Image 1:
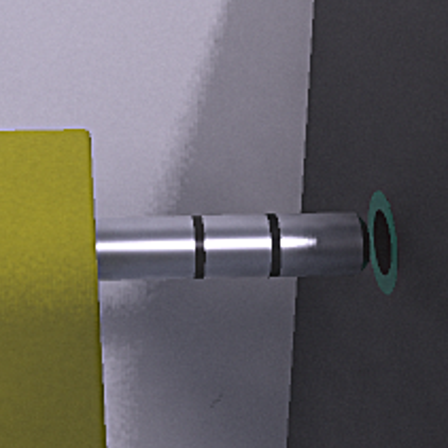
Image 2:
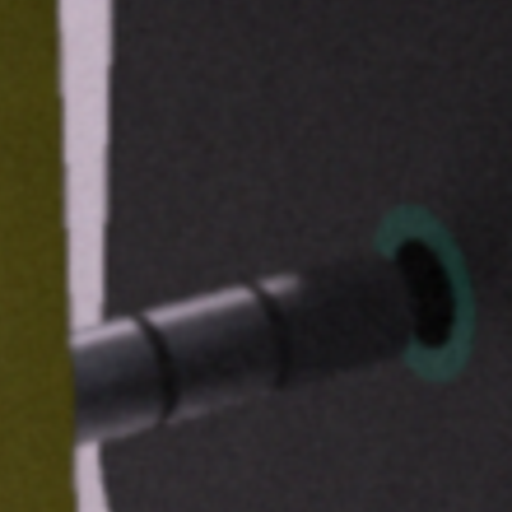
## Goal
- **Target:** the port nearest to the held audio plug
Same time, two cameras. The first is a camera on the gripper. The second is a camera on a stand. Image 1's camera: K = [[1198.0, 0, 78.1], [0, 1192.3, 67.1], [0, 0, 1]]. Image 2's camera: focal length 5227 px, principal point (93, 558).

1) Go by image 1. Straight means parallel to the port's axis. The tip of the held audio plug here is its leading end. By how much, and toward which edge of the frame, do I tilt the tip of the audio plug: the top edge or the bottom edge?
1.9° toward the top edge
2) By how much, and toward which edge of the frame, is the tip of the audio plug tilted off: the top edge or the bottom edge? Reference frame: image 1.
1.9° toward the bottom edge
